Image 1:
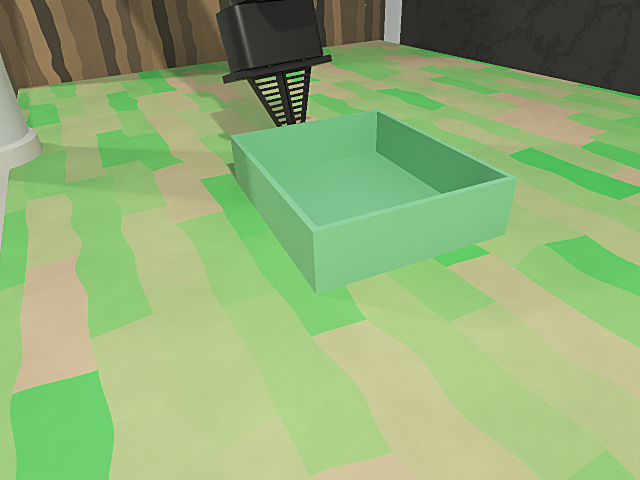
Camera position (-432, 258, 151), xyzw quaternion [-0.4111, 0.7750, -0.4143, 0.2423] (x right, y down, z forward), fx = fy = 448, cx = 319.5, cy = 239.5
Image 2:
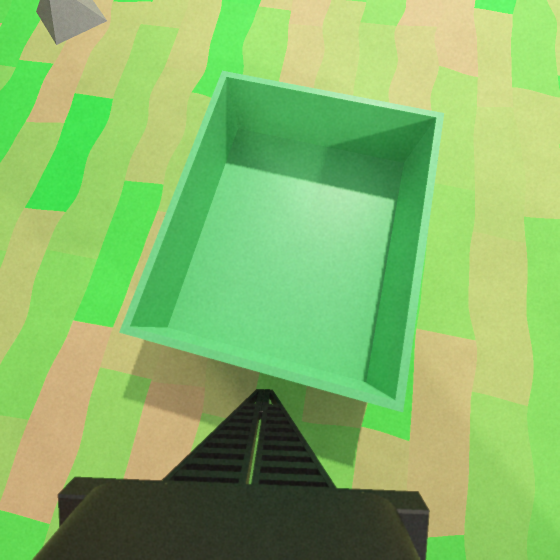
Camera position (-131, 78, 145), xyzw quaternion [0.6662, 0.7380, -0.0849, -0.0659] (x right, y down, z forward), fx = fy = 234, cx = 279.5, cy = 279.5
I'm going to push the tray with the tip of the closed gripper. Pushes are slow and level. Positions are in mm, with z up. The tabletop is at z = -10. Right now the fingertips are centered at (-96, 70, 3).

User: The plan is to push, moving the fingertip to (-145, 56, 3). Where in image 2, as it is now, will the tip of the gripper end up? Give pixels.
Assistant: (251, 304)

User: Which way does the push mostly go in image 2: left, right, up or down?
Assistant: up

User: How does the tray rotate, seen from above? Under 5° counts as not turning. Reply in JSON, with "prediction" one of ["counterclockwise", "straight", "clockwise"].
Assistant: {"prediction": "clockwise"}
